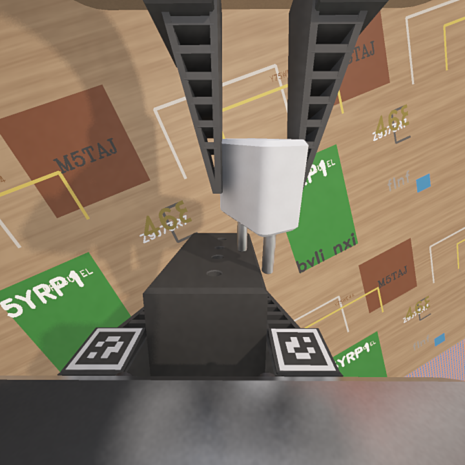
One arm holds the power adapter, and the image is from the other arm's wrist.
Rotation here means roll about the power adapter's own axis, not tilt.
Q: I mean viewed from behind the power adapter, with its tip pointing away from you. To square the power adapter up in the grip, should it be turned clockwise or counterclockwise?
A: Clockwise

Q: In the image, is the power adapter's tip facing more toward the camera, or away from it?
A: Away

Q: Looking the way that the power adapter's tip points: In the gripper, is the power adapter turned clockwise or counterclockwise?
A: Counterclockwise

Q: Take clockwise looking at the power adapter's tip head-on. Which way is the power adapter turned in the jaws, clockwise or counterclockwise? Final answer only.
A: Clockwise

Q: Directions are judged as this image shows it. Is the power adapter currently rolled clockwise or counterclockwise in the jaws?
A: Counterclockwise
